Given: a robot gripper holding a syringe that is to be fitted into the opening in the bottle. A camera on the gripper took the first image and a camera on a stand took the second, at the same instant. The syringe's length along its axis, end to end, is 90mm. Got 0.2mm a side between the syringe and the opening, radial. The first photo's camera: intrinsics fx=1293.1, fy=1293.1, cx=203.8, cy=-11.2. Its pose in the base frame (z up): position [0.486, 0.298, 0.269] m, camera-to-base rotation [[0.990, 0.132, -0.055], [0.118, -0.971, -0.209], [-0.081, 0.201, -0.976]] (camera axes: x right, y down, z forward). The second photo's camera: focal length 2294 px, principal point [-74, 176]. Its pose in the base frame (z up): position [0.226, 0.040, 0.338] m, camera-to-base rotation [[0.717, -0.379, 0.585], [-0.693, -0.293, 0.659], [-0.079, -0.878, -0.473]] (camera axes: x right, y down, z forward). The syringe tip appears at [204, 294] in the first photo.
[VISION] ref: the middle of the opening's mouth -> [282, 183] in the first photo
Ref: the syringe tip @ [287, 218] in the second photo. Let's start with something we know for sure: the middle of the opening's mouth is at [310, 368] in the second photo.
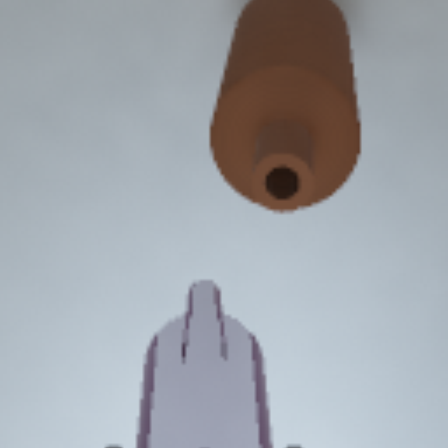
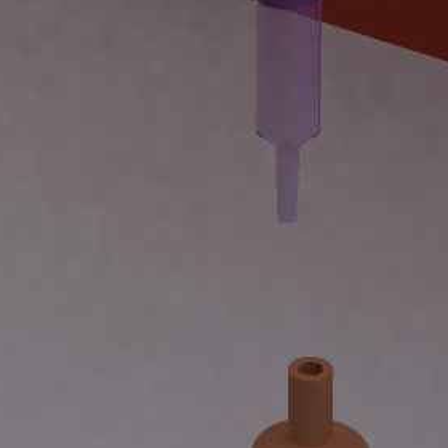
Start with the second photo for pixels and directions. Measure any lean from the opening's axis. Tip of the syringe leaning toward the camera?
Yes
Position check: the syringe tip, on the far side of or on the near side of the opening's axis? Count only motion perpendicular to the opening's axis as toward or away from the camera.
near side
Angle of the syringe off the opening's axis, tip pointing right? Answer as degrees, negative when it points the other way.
-1
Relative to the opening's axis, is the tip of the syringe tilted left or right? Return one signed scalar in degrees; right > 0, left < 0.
-1
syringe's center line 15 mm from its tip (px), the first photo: [204, 364]
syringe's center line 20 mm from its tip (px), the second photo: [287, 104]
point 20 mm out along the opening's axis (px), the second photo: [310, 267]
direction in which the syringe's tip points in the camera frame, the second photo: [0.06, 0.92, 0.40]
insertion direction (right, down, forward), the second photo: [0.08, 0.88, 0.47]
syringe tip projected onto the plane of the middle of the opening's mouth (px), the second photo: [287, 387]
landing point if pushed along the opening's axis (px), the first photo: [225, 179]
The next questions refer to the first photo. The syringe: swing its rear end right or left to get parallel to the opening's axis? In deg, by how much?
4 deg left
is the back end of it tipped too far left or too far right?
right
